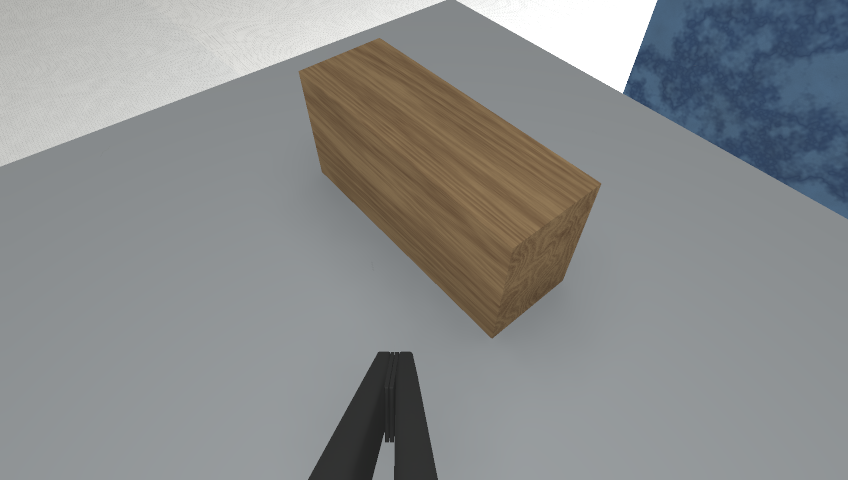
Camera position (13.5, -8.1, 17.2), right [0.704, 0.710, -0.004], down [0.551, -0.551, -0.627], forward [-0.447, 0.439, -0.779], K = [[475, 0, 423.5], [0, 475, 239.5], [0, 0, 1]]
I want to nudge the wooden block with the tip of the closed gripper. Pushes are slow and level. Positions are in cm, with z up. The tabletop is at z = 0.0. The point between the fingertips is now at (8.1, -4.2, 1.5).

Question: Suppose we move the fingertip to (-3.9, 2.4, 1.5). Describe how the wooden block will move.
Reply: It slides, and turns clockwise by about 10° (seen from above).

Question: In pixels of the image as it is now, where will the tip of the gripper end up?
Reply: (332, 133)

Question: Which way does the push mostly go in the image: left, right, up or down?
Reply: up

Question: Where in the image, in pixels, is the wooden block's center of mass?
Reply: (431, 176)

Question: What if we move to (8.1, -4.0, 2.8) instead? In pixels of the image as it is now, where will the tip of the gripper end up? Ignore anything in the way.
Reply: (397, 355)

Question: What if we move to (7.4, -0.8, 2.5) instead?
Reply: (450, 289)

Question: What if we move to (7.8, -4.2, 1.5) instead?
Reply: (389, 370)

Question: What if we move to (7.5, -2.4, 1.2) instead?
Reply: (420, 334)

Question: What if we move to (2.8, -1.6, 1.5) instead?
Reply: (354, 247)
